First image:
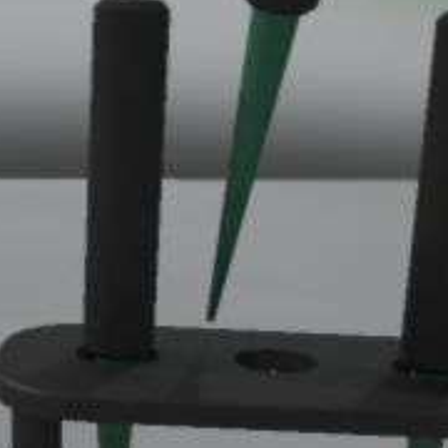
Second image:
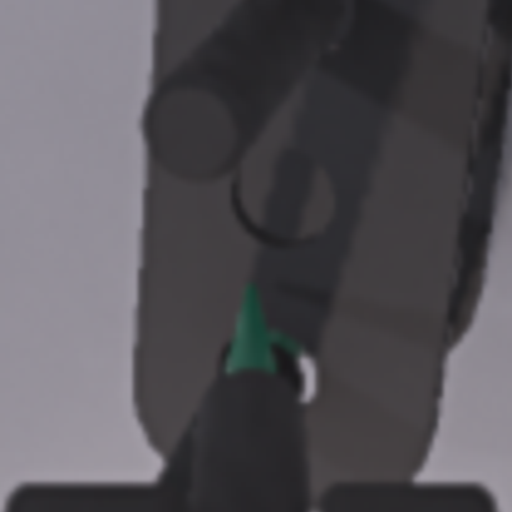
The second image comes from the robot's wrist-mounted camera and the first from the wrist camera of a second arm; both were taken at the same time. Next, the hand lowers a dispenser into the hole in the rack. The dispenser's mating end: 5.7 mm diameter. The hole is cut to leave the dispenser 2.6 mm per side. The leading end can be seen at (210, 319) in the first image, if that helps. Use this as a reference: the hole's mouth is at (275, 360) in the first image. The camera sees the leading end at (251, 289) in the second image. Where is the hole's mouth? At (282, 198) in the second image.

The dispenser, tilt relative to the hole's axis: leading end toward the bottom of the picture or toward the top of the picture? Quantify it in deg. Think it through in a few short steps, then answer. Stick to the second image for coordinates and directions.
Leading end at (251, 289)
50 mm back along its center line: (251, 456)
If it were straight, that would be at (114, 510)
The difference has a component of 59.5 px toward the top of the picture
At about 11.22 px/mm, that's 59.5 / 11.22 = 5.3 mm
Its rear end leans asin(5.3 / 50) = 6° that way, so its leading end points toward the bottom of the picture
So: Down, 6°
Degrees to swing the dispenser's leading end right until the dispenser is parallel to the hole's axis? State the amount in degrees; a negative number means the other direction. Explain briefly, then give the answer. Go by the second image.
Leading end at (251, 289)
50 mm back along its center line: (251, 456)
If it were straight, that would be at (114, 510)
The difference has a component of 133.7 px right
At about 12.09 px/mm, that's 133.7 / 12.09 = 11.1 mm
Its rear end leans asin(11.1 / 50) = 13° that way, so its leading end points left
So: +13
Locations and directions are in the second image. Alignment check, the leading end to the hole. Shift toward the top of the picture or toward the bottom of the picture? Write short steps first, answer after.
Leading end at (251, 289), hole at (282, 198)
Gap along the axis ≈ 4.5 mm
Pushed straight in, it lands at (260, 273)
Its miss has a component of 76.8 px toward the bottom of the picture
Scale that way ≈ 9.11 px/mm
Offset = 76.8 / 9.11 = 8.4 mm
So: Up
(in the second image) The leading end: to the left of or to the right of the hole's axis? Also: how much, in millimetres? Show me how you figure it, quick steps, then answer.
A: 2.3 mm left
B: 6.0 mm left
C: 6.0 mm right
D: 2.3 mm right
Leading end at (251, 289), hole at (282, 198)
Gap along the axis ≈ 4.5 mm
Pushed straight in, it lands at (260, 273)
Its miss has a component of 21.6 px left
Scale that way ≈ 9.39 px/mm
Offset = 21.6 / 9.39 = 2.3 mm
So: A
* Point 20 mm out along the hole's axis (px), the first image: (288, 203)
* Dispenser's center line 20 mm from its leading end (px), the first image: (241, 173)
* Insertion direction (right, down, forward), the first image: [-0.04, 0.93, 0.38]
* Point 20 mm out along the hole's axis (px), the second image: (238, 266)
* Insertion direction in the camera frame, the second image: [0.22, -0.38, 0.90]
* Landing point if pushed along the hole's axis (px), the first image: (208, 354)
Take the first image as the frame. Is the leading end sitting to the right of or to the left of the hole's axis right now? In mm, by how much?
Left, 8.7 mm
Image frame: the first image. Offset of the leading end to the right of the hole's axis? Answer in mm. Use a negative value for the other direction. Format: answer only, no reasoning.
-8.7
